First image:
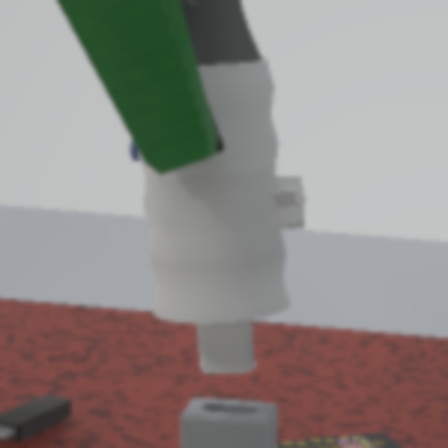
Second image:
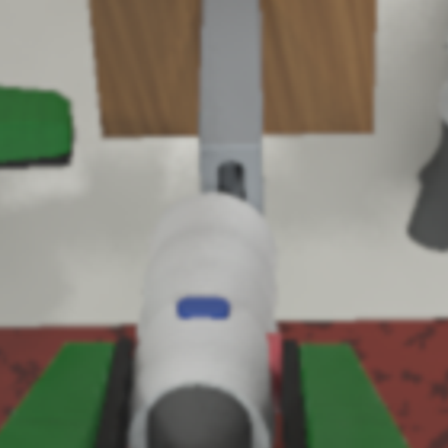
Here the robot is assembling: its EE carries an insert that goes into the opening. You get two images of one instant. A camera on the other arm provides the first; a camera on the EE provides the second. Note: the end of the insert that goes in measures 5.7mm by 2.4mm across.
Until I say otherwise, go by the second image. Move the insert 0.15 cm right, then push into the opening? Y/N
No. Swing the insert's tail end 5.8 degrees away from the camera, pivoting on its leading end. Then make that move, and guide it straight in.
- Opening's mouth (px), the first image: x=230, y=408
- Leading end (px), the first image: x=228, y=369
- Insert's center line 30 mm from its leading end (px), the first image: x=202, y=83
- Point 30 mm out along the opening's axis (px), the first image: x=236, y=129
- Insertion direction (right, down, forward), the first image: [-0.06, 0.97, 0.25]
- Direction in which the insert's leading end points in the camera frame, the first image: [0.04, 0.96, 0.27]
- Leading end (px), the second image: x=215, y=216
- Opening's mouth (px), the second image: x=231, y=185
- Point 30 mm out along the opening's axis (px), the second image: x=229, y=412
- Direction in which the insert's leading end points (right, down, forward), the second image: [0.05, -0.49, 0.87]
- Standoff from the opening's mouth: 0.48 cm
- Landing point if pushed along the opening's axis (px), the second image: x=216, y=185
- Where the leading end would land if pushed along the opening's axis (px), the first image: x=227, y=412
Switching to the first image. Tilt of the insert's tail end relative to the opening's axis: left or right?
Left
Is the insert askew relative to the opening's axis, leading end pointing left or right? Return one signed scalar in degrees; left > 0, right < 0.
-6.0
